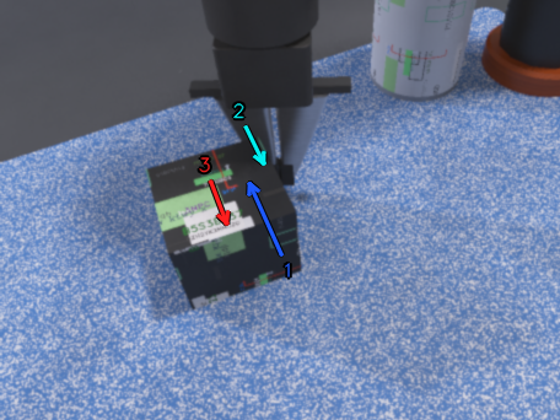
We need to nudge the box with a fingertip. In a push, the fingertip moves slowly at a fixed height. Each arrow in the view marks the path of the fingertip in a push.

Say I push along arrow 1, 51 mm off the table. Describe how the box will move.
It slides, and turns counterclockwise by about 25° (seen from above).
